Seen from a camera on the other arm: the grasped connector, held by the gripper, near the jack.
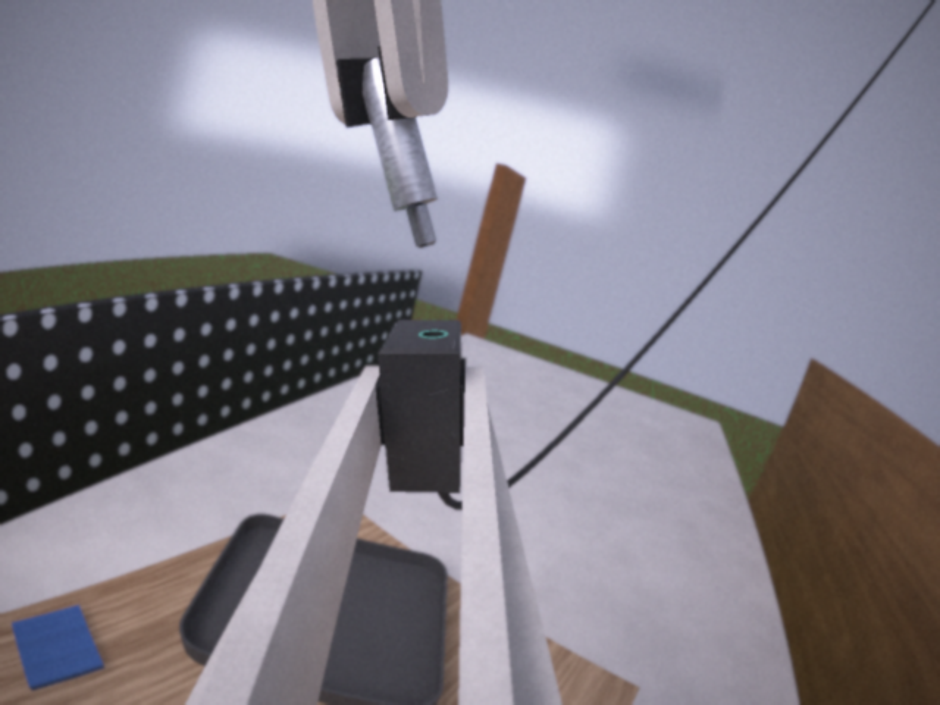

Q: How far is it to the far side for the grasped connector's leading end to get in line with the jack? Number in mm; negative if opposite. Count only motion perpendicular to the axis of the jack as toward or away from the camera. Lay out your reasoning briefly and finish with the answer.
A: Tip at (427, 246), jack at (433, 334)
Gap along the axis ≈ 23.3 mm
Pushed straight in, it lands at (428, 335)
Its miss has a component of 1.5 px to the near side
Scale that way ≈ 1.04 px/mm
Offset = 1.5 / 1.04 = 1.4 mm
So: 1.4

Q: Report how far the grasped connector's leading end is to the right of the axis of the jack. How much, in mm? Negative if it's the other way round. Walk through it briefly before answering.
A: Tip at (427, 246), jack at (433, 334)
Gap along the axis ≈ 23.3 mm
Pushed straight in, it lands at (428, 335)
Its miss has a component of 4.4 px left
Scale that way ≈ 3.8 px/mm
Offset = 4.4 / 3.8 = 1.2 mm
So: -1.2

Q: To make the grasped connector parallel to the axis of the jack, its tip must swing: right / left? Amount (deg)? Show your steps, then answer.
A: Tip at (427, 246)
50 mm back along its center line: (379, 66)
If it were straight, that would be at (426, 52)
The difference has a component of 48.4 px left
At about 3.95 px/mm, that's 48.4 / 3.95 = 12.3 mm
Its rear end leans asin(12.3 / 50) = 14° that way, so its tip points right
So: 14° left

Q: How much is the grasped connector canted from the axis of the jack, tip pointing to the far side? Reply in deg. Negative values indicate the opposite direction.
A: -7
